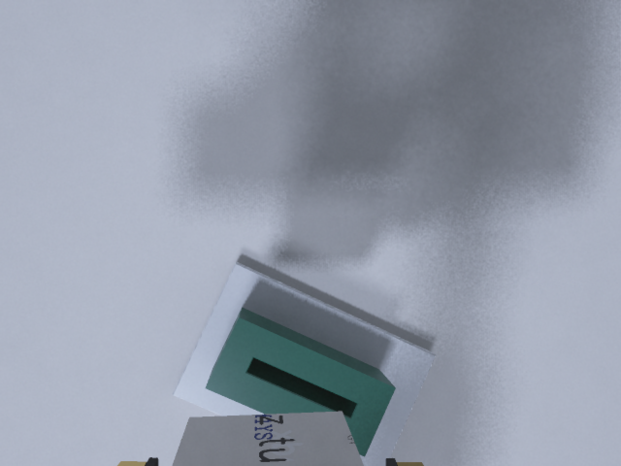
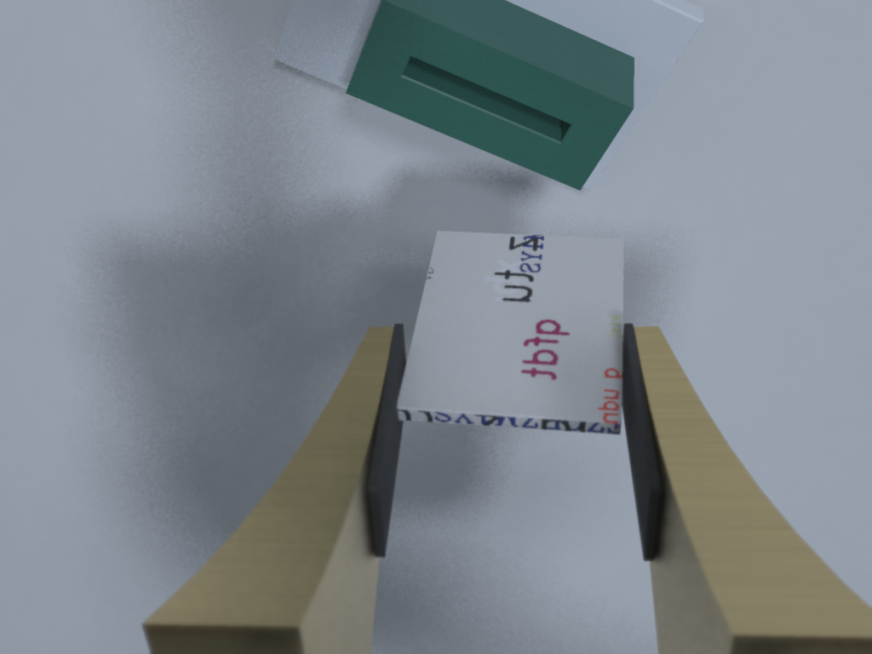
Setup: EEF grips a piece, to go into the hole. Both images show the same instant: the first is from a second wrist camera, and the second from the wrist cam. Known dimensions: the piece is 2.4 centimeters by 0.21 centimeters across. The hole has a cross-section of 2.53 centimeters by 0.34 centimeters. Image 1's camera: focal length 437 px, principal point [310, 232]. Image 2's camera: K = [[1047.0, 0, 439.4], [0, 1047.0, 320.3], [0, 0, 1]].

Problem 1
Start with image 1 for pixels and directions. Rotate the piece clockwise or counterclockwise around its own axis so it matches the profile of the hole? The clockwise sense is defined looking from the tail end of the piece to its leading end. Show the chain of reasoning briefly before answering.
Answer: Across its leading end, its midline runs from [189, 423] to [341, 417]
Matched to the hole, that would run from [196, 390] to [334, 448]
So it's rolled about 25° counterclockwise
Answer: Clockwise
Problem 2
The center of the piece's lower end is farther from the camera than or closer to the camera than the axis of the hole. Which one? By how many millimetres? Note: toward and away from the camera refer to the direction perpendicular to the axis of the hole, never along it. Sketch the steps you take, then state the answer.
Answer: Image 1: leading end at [267, 420], hole at [302, 388]
Image 2: leading end at [529, 240], hole at [487, 100]
Let g be the gap along the axis, d the offset away from image 1's camera, and s the offset to the right in image 1
s ≈ -7.3 mm
In image 1 it looks 3.0 mm out along the axis: 0.34 g + 0.94 d + 0.1 s = 3.0
In image 2 it looks 16.4 mm out along the axis: 0.55 g - 0.78 d + 0.28 s = 16.4
Solving: g = 25.9 mm, d = -5.4 mm
Answer: 5.4 mm closer
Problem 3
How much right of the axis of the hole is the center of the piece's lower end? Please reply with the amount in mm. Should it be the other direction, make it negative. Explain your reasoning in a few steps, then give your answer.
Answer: Leading end at [267, 420], hole at [302, 388]
Gap along the axis ≈ 25.7 mm
Pushed straight in, it lands at [265, 370]
Its miss has a component of 34.0 px left
Scale that way ≈ 4.62 px/mm
Offset = 34.0 / 4.62 = 7.4 mm
Answer: -7.4
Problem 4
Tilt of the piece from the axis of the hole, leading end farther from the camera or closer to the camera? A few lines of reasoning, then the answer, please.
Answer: Leading end at [267, 420]
10 mm back along its center line: [267, 454]
If it were straight, that would be at [268, 450]
The difference has a component of 3.9 px farther from the camera
At about 7.34 px/mm, that's 3.9 / 7.34 = 0.5 mm
Its tail end leans asin(0.5 / 10) = 3° that way, so its leading end points closer to the camera
Answer: Closer
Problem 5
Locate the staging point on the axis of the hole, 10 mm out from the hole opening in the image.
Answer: [307, 405]
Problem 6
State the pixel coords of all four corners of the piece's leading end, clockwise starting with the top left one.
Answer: [189, 416], [341, 410], [341, 423], [189, 429]
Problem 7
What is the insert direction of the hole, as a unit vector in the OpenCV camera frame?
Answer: [-0.11, 0.01, 0.99]
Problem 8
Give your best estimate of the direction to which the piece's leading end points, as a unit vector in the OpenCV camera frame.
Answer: [-0.11, -0.05, 0.99]
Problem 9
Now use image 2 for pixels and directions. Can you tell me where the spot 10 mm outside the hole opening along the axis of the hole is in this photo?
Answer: [479, 141]
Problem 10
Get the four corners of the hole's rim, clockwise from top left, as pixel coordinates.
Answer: [410, 57], [571, 125], [560, 142], [402, 75]
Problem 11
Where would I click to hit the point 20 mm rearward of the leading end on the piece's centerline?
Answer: [516, 345]
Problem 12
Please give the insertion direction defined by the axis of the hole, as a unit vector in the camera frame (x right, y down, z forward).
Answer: [0.14, -0.70, 0.70]
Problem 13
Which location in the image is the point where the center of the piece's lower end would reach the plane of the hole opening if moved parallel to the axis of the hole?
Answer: [543, 126]
